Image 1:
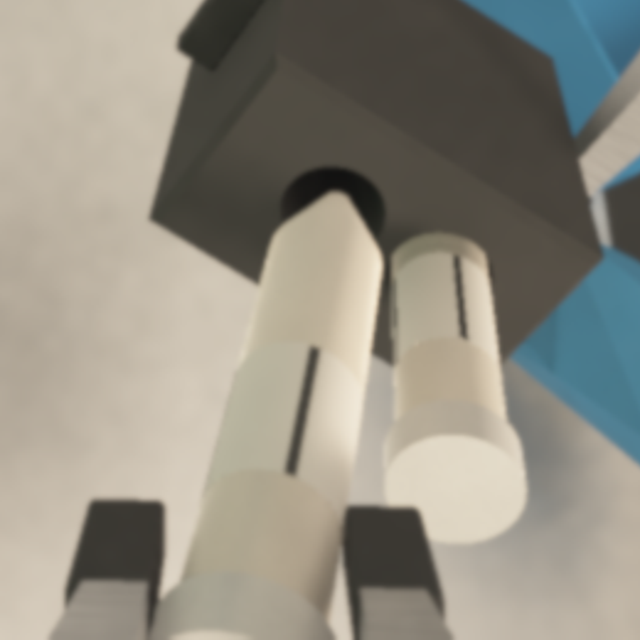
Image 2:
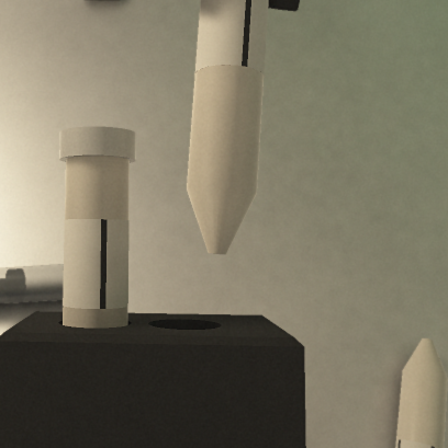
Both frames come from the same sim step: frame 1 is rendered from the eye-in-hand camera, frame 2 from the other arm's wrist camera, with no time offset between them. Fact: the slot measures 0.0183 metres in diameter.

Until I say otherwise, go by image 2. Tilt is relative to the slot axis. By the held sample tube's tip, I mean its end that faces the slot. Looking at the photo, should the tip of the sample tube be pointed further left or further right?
It should be pointed further right.

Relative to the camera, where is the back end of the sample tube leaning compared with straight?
Away from the camera

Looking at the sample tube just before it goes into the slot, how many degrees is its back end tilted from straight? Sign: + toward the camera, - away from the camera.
-3°

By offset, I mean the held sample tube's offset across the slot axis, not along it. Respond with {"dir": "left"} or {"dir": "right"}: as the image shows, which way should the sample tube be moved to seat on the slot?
{"dir": "left"}

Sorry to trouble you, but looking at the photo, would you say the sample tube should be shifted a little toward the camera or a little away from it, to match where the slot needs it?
away

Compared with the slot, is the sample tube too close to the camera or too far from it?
Too close

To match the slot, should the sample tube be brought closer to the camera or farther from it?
Farther
